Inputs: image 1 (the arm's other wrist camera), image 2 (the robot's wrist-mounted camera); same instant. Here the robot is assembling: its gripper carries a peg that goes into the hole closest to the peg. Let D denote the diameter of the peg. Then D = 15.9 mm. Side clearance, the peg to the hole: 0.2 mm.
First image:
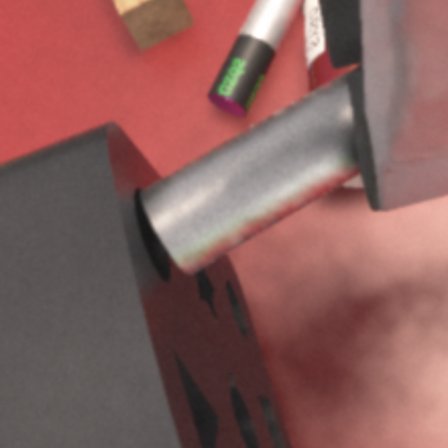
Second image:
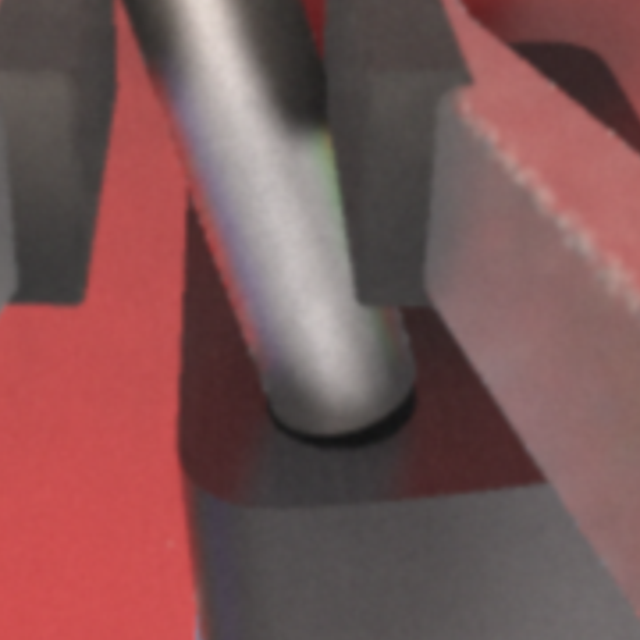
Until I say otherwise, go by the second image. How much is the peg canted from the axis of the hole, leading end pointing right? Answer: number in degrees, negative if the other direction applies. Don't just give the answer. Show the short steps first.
Leading end at (342, 382)
30 mm back along its center line: (266, 160)
If it were straight, that would be at (335, 148)
The difference has a component of 69.5 px left
At about 10.38 px/mm, that's 69.5 / 10.38 = 6.7 mm
Its tail end leans asin(6.7 / 30) = 13° that way, so its leading end points right
Answer: +13
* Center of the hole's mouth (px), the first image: (153, 234)
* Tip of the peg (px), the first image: (165, 233)
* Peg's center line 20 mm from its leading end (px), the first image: (269, 171)
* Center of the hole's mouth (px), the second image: (341, 400)
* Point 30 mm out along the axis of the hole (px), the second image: (334, 169)
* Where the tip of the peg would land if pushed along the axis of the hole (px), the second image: (342, 395)
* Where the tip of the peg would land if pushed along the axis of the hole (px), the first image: (154, 237)

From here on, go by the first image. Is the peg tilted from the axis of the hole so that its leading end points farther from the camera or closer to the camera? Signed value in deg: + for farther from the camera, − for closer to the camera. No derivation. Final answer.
-4
